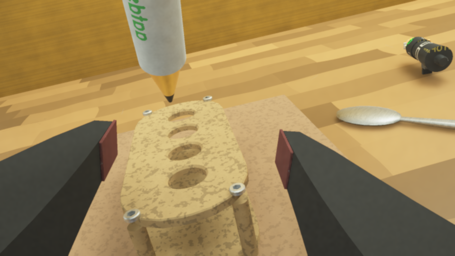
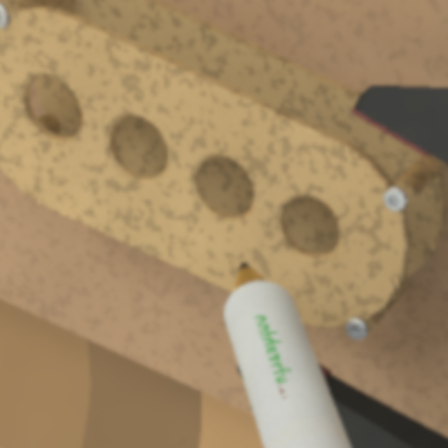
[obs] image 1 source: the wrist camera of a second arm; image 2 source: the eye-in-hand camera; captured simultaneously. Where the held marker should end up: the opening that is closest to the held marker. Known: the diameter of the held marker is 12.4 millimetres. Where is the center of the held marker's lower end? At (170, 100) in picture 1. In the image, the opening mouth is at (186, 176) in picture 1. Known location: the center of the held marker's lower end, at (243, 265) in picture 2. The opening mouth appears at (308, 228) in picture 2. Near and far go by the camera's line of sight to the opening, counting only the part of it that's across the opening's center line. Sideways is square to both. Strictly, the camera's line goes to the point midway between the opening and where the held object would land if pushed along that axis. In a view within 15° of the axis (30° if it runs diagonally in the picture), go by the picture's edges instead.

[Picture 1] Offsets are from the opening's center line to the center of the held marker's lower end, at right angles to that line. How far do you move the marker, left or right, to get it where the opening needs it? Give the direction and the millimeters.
1 mm left

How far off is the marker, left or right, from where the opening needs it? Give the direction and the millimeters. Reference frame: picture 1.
1 mm right

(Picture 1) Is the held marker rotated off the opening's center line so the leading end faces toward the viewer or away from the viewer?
Away

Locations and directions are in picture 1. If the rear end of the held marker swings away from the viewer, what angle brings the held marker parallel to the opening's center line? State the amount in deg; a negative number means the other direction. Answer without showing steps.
34

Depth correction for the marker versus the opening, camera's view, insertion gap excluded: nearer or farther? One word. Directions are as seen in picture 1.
nearer

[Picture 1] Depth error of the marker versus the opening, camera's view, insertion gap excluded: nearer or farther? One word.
farther

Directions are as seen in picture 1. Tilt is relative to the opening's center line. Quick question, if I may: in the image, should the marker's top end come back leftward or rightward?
It should come back 3° leftward.
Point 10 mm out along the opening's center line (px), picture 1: (179, 149)
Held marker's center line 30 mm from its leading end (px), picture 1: (156, 22)
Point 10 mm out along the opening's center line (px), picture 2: (288, 246)
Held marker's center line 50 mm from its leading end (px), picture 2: (293, 409)
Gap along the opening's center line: 25 mm
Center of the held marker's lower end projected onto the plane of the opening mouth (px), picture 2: (298, 218)
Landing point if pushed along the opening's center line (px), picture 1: (189, 171)

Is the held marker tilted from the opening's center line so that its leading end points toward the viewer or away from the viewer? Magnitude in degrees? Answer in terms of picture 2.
Away, 23°

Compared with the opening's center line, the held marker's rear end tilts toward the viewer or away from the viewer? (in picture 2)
Toward

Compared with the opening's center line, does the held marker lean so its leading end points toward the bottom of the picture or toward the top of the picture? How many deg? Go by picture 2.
Up, 26°

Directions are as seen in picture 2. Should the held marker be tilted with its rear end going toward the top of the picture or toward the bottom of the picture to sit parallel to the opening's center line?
Up
